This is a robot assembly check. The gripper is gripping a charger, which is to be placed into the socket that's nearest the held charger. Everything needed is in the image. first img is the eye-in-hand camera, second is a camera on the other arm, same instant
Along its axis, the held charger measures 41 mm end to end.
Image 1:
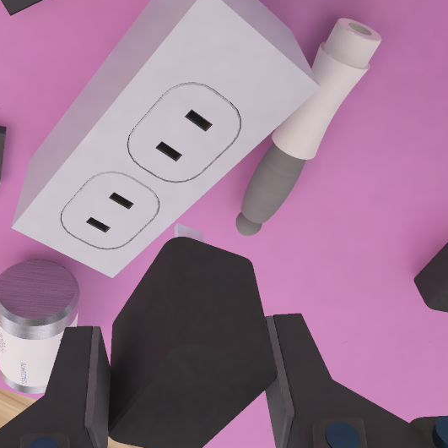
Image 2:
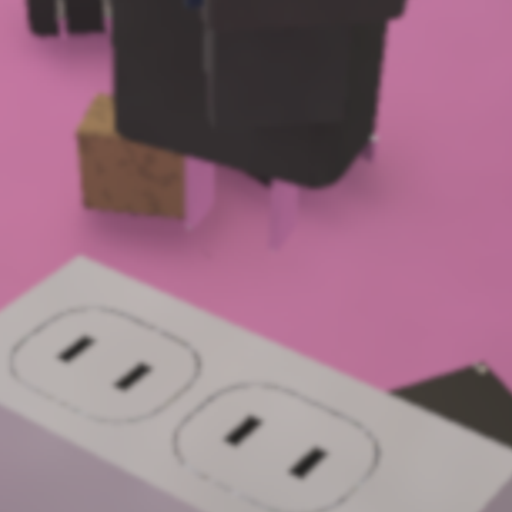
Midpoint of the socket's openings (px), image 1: [183, 136]
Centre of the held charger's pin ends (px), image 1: [175, 247]
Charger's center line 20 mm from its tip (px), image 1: [180, 315]
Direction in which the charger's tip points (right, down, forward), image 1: [-0.02, -0.65, 0.76]
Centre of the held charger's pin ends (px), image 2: [239, 229]
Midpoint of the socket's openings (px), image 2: [275, 446]
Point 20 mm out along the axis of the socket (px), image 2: [277, 347]
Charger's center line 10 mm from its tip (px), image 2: [242, 166]
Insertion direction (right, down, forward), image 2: [0.02, 0.69, 0.72]
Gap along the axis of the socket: 38.2 mm
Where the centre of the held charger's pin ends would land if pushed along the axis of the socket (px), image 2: [240, 430]
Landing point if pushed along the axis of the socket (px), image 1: [169, 152]
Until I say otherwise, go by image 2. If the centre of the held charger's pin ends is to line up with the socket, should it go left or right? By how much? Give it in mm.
5.6 mm right
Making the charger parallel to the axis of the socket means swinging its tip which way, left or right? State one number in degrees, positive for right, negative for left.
2.4
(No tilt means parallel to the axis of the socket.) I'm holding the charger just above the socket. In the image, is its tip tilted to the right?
No
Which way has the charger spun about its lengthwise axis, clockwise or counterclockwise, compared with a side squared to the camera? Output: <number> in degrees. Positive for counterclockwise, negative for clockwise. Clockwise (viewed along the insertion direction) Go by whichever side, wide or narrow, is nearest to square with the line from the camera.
-22.4
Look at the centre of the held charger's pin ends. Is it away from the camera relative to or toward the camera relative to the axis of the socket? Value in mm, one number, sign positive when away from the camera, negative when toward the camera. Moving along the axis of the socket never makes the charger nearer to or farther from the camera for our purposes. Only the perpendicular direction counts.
3.6
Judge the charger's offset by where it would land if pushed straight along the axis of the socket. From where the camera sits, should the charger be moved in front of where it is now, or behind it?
in front
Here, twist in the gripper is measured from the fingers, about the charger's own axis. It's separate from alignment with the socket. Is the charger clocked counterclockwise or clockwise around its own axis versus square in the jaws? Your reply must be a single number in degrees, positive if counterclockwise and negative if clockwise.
-30.0
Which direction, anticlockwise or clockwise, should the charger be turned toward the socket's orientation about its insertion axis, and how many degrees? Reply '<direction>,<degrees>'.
clockwise,12.9
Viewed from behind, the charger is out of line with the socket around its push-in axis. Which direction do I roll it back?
Clockwise
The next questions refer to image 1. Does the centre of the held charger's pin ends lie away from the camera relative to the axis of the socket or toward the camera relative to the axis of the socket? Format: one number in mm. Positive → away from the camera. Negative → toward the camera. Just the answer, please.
5.0
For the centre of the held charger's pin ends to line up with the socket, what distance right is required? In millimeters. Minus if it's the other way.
4.4
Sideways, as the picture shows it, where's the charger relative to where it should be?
Too far left
